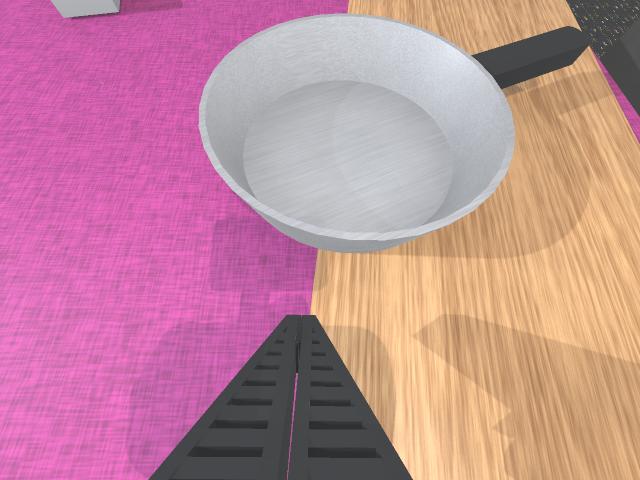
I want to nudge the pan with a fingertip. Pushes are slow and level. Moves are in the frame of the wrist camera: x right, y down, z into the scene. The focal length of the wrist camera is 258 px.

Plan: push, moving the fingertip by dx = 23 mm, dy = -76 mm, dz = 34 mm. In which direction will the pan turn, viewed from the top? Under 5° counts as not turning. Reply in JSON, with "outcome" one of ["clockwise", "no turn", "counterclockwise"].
{"outcome": "no turn"}

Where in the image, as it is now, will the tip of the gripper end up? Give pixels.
(351, 158)

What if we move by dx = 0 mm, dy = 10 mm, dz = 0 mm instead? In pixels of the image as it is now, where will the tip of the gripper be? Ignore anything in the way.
(301, 355)

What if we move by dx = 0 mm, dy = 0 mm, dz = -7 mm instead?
(299, 336)

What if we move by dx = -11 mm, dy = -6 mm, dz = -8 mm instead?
(268, 320)

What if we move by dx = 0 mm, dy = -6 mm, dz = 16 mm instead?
(303, 302)

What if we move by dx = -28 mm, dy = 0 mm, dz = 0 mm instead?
(227, 329)

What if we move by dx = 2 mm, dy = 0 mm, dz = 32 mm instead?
(310, 306)

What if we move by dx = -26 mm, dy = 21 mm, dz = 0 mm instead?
(232, 384)

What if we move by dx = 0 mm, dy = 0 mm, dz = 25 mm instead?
(304, 310)
